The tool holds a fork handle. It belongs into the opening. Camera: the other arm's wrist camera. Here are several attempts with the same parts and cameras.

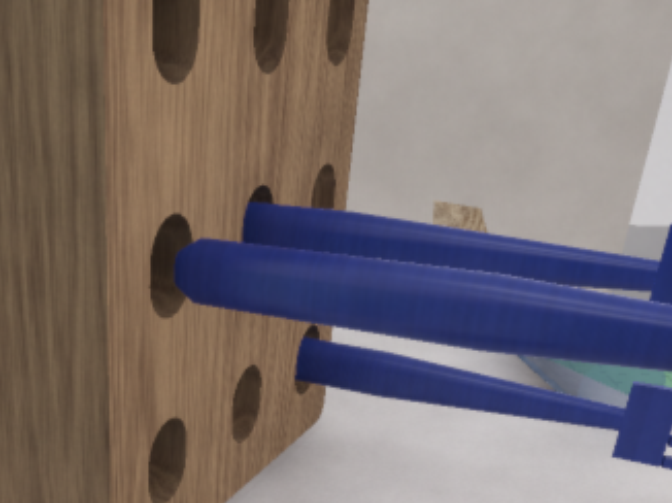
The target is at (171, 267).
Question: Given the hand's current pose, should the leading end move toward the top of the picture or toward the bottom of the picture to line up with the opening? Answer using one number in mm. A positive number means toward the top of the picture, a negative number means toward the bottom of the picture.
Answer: 0
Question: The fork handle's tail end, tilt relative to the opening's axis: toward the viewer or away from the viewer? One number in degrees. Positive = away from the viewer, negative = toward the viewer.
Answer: 0.0
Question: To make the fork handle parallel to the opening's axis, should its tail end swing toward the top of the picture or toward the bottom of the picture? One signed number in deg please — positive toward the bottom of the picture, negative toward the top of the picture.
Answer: 0.0
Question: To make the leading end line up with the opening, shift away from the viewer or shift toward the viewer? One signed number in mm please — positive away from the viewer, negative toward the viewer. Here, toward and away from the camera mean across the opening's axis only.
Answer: 0

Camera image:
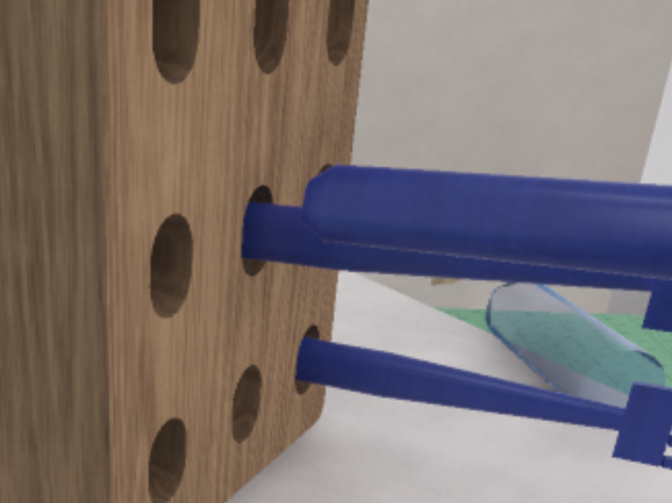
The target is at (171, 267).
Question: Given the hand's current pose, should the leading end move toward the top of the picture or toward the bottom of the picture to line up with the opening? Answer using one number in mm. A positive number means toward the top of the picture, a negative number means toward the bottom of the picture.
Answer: -14
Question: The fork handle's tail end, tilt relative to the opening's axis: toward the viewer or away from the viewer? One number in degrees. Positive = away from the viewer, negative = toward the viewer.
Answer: -0.1
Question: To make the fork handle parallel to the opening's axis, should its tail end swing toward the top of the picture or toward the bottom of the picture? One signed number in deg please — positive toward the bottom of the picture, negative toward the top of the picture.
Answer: 0.2
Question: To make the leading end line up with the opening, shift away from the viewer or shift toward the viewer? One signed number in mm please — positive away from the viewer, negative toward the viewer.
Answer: 4

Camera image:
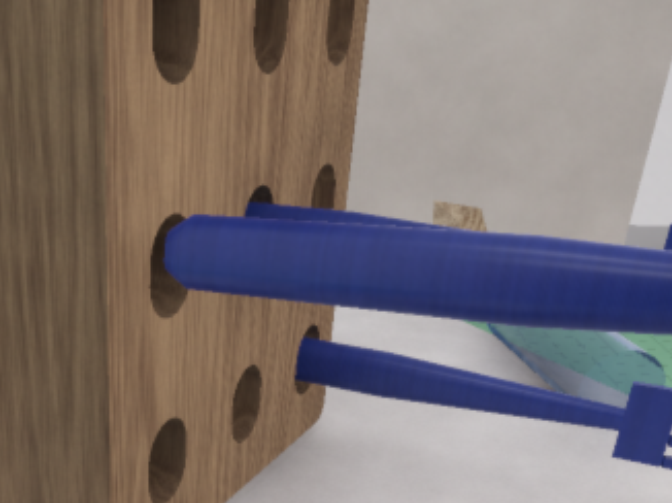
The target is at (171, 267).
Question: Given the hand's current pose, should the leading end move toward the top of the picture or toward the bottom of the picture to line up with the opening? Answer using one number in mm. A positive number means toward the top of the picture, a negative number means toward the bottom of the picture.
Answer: -3
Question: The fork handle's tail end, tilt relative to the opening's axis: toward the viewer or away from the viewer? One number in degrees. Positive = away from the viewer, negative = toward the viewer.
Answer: -0.3
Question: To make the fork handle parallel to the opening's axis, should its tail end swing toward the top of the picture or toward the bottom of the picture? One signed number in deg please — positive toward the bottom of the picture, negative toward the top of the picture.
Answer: 2.2
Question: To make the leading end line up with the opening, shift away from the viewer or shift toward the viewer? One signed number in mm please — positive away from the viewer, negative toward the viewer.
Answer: 16

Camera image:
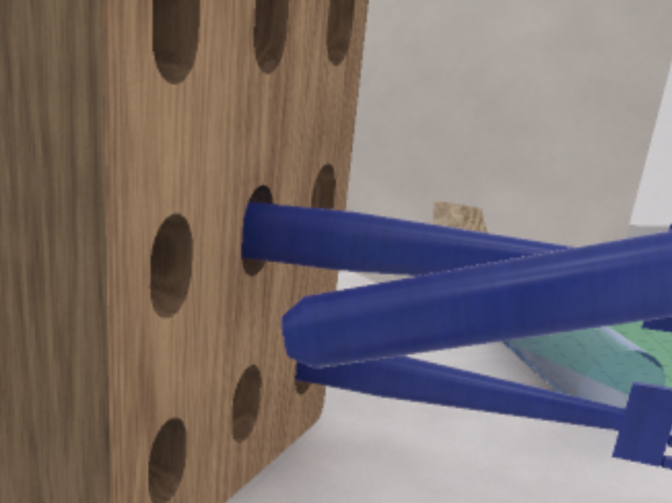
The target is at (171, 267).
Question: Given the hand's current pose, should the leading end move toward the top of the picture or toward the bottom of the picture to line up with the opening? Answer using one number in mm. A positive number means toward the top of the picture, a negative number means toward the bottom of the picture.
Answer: 9
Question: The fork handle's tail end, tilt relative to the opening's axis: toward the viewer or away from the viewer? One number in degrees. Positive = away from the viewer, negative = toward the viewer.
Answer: 9.2
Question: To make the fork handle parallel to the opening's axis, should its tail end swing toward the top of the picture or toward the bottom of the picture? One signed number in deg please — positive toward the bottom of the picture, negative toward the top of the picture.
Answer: 18.7
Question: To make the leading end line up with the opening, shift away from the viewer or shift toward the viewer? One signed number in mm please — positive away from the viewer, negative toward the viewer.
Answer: 7
